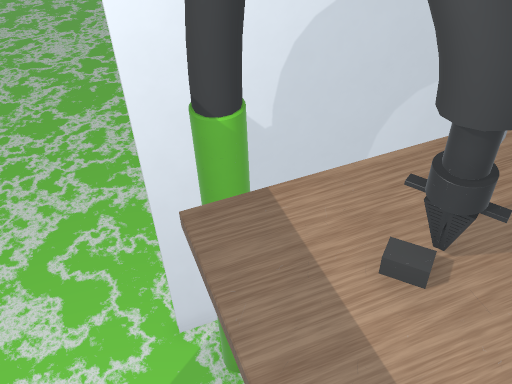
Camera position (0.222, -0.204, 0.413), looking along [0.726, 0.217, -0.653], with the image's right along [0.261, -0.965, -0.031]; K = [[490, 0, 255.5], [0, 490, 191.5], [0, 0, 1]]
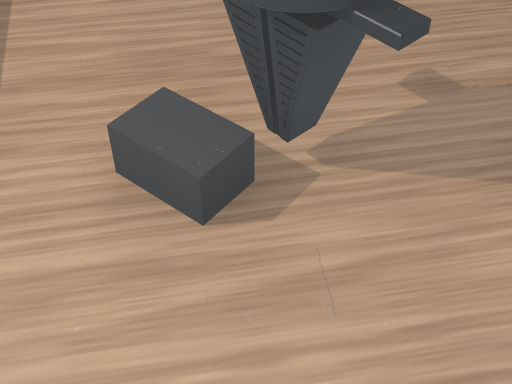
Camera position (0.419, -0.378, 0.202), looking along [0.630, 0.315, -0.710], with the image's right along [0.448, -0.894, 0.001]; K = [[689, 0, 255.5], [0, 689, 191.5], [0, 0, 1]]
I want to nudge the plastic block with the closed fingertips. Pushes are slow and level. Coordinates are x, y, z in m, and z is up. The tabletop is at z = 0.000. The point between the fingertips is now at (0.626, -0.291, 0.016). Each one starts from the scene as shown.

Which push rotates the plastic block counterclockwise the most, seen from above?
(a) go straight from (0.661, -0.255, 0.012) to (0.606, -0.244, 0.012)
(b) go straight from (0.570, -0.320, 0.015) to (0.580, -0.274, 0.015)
(a)
